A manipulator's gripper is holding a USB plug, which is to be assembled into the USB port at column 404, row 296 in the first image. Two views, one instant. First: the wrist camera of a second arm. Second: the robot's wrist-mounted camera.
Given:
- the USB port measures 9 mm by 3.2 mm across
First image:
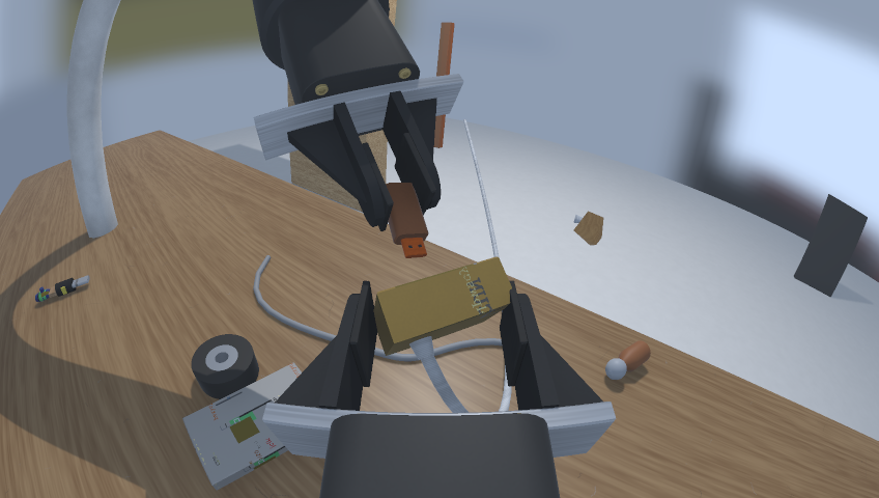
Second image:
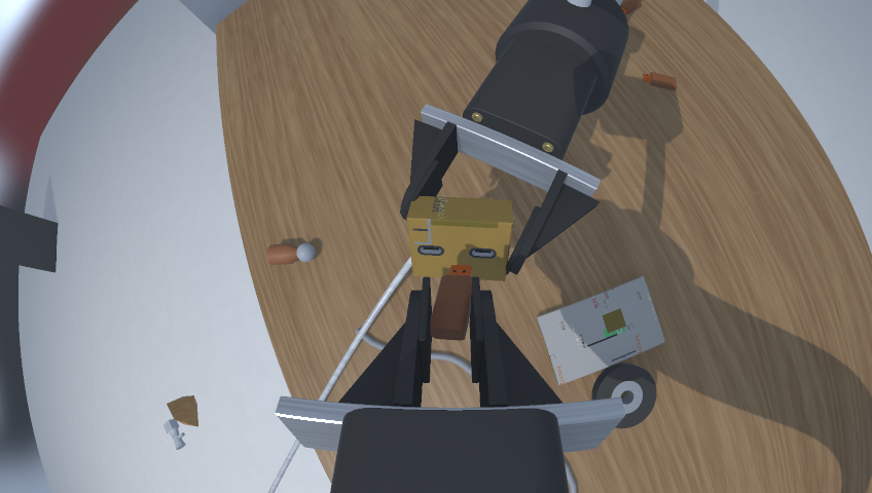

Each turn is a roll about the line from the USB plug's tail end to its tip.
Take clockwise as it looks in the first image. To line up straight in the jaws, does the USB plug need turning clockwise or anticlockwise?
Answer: anticlockwise

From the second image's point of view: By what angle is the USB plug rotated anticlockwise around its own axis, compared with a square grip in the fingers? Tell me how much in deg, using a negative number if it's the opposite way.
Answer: +12
